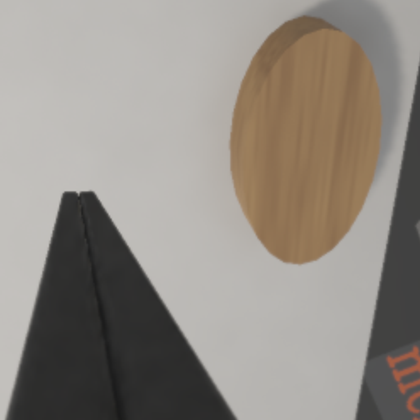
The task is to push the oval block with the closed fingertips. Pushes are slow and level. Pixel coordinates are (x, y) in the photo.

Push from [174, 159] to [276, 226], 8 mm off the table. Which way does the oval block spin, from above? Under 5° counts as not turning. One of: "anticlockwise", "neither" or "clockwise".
anticlockwise
